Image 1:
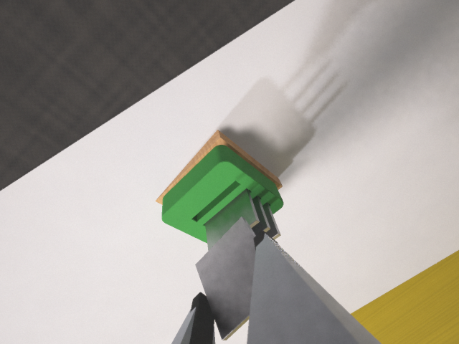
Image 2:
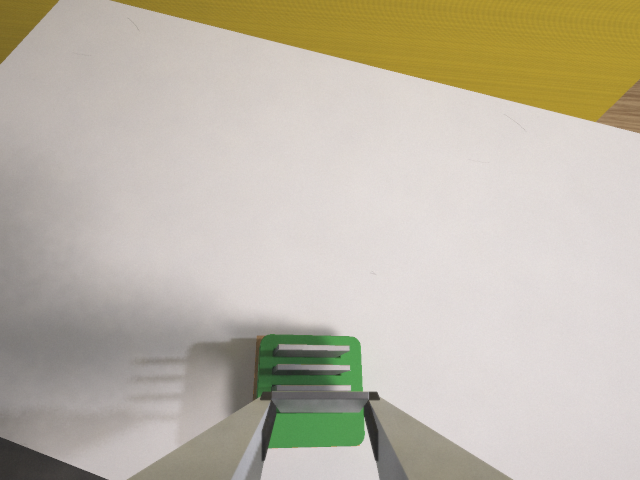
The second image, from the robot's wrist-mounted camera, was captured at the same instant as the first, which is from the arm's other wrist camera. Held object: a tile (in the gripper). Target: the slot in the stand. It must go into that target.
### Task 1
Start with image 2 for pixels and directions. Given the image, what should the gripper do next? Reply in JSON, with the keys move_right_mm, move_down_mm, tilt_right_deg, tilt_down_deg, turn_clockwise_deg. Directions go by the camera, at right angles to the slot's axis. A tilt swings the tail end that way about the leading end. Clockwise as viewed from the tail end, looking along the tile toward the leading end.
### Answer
{"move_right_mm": -1.8, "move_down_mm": 0.0, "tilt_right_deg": 11, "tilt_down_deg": 8, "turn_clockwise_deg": -1}
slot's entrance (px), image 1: (215, 202)
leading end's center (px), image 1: (219, 241)
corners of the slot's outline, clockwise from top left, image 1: (191, 219), (235, 181), (240, 184), (197, 221)
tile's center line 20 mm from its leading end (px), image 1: (235, 276)
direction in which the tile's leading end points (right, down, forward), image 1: [-0.38, -0.54, 0.75]
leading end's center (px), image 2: (320, 409)
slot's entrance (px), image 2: (306, 408)
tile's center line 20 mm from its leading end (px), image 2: (320, 402)
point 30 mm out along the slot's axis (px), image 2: (317, 409)
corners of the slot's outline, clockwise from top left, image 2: (271, 404), (341, 403), (341, 412), (270, 413)
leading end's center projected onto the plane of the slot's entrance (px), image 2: (310, 408)
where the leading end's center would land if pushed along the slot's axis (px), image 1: (213, 204)

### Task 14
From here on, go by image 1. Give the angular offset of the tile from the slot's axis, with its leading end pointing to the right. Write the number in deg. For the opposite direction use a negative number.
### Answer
-13

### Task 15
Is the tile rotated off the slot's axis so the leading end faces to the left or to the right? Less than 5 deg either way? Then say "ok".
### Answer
left
